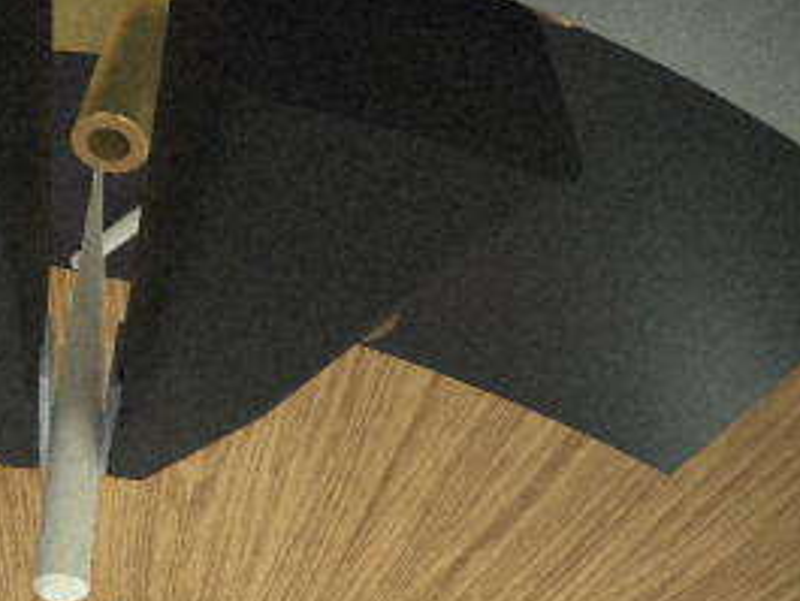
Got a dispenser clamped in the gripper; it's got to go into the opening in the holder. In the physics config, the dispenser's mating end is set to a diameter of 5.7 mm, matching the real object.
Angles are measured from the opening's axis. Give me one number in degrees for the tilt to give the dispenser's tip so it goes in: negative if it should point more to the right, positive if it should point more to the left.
-6°
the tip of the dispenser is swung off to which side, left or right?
left
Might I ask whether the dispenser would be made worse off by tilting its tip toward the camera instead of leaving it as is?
No
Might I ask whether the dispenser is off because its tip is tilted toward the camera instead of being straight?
No
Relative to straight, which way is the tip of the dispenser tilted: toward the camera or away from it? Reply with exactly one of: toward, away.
away
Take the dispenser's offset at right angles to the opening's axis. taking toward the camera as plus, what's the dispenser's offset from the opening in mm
+4 mm
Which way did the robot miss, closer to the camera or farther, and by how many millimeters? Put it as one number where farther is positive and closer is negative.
-4 mm
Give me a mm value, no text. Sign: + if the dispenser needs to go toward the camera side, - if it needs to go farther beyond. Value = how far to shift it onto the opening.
-4
